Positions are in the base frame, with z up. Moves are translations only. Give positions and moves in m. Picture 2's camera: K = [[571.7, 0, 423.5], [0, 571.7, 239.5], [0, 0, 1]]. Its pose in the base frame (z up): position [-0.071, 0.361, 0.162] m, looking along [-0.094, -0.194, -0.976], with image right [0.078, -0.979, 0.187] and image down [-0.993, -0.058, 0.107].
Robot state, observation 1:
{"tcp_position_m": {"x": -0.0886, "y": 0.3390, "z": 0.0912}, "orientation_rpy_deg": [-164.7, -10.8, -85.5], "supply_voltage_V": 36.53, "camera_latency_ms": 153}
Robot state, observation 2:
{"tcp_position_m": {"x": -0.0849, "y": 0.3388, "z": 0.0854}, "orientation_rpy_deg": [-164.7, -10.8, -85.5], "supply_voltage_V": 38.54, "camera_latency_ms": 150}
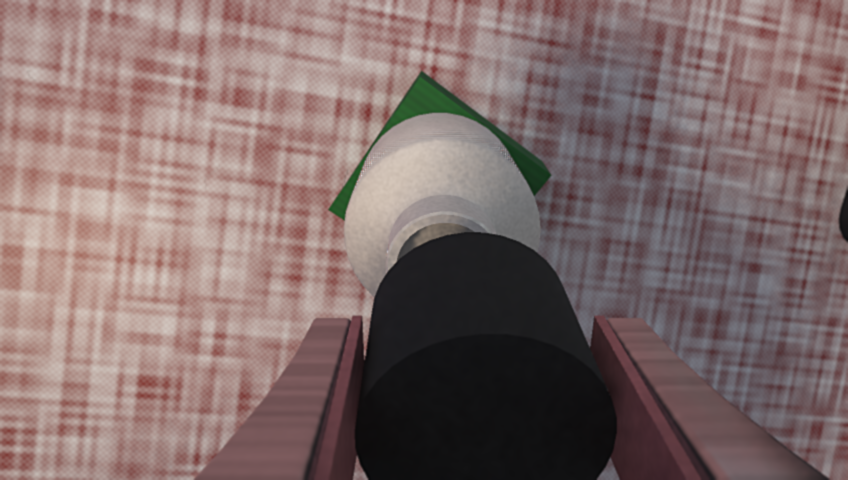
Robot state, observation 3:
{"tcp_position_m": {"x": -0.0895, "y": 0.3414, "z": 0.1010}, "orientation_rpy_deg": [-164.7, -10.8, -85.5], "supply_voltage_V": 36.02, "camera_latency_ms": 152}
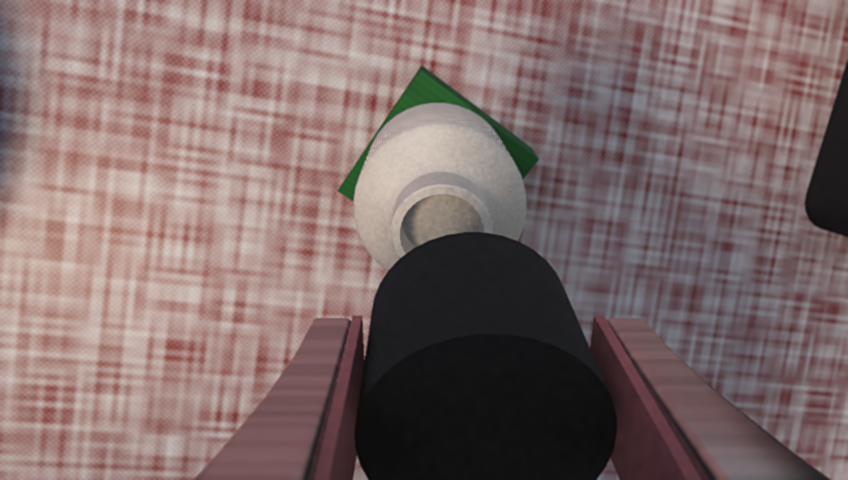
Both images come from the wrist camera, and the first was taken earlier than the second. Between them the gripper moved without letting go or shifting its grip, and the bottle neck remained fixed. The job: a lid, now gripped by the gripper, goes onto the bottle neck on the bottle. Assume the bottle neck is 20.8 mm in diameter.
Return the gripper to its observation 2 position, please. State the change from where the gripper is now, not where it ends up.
{"x": 0.0046, "y": -0.0026, "z": -0.0156}

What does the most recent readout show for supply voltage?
36.02 V
